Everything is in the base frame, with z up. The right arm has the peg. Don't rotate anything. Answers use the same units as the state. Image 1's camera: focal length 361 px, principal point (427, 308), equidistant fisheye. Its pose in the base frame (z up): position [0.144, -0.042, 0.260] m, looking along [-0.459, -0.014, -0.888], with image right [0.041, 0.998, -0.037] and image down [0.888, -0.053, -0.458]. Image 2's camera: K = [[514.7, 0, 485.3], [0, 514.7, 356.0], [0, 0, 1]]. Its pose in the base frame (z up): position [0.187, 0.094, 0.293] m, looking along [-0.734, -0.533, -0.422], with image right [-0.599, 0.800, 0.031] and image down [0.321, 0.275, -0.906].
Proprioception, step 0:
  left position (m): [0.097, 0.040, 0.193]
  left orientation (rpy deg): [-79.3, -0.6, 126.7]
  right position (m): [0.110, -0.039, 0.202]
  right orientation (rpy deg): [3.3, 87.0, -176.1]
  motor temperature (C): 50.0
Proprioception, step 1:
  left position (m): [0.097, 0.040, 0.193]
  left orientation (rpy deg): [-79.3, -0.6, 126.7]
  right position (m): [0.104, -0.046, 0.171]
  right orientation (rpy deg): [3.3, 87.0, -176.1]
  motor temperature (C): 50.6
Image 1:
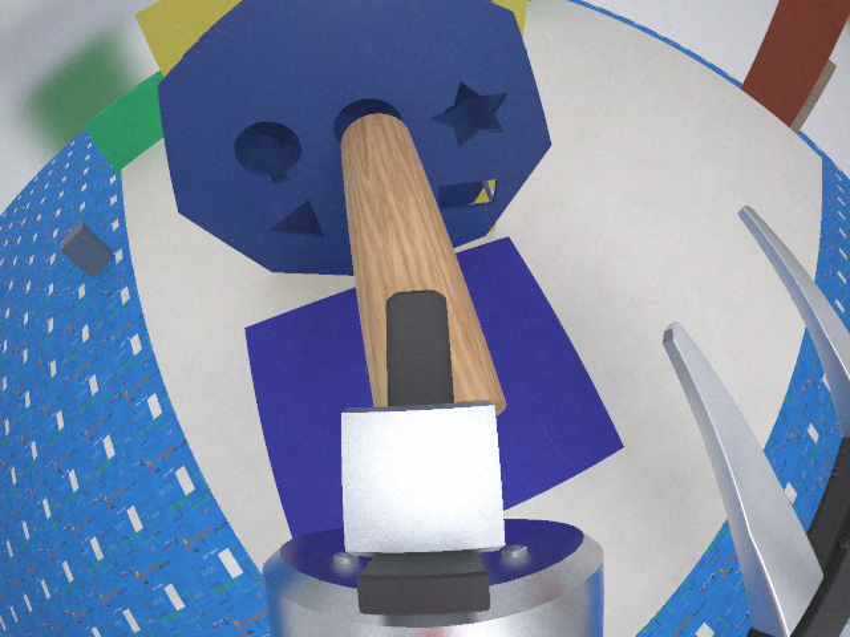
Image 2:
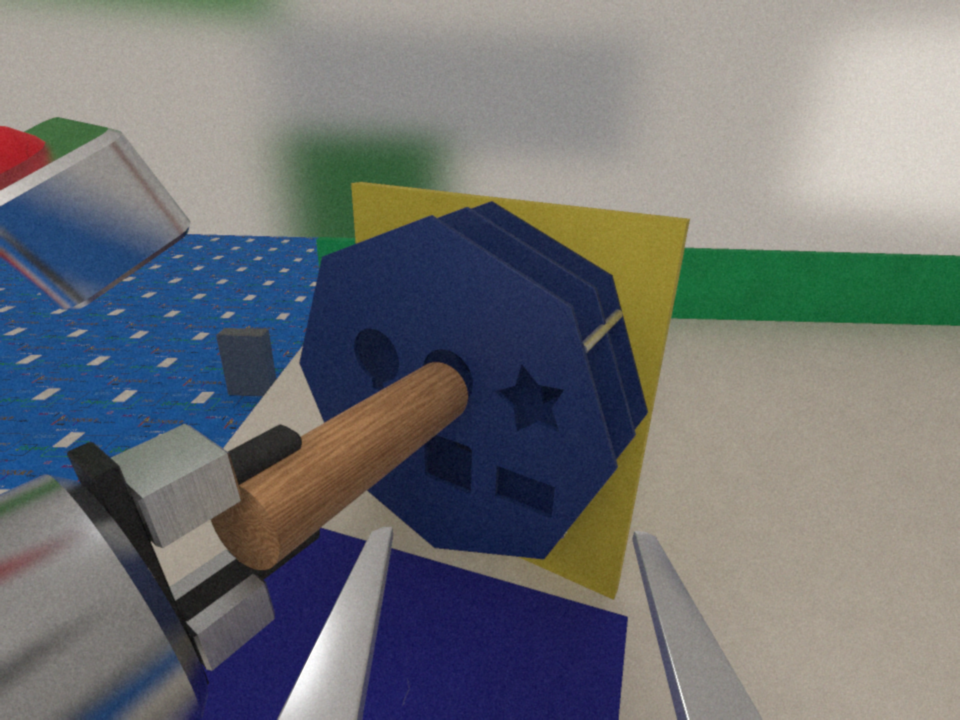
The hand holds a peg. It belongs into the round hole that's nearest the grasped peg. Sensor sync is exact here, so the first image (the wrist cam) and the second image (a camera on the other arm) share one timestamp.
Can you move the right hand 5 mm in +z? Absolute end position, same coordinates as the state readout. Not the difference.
[0.104, -0.046, 0.176]

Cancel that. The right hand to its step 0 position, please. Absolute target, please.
[0.110, -0.039, 0.202]

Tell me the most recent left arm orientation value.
[-79.3, -0.6, 126.7]

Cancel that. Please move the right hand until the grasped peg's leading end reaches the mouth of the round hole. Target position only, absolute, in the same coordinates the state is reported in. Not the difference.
[0.094, -0.050, 0.174]
